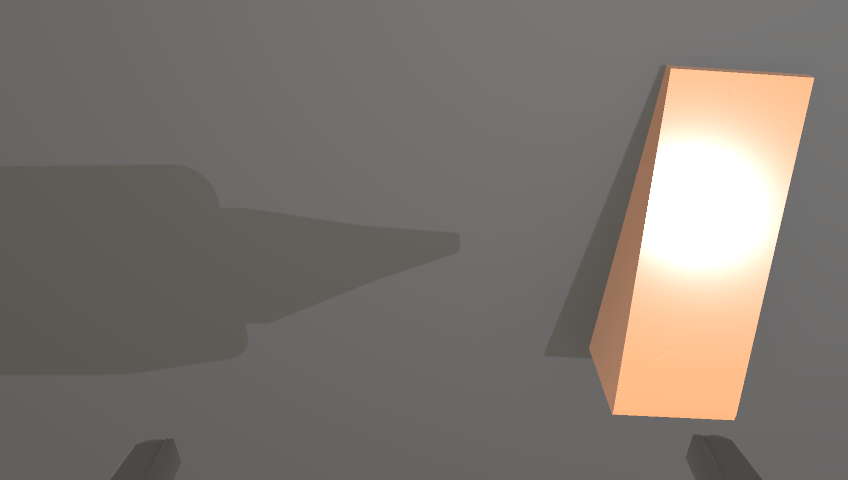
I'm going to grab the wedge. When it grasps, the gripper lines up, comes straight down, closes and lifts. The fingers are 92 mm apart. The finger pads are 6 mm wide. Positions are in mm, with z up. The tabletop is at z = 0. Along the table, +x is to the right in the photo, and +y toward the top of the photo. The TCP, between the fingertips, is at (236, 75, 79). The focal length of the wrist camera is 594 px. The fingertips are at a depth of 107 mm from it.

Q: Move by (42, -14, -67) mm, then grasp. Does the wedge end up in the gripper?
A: No

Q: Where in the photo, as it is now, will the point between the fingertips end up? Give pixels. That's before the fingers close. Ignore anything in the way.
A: (573, 291)

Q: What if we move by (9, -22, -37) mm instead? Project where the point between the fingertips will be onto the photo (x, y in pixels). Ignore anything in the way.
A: (464, 387)

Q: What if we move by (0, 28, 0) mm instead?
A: (433, 326)
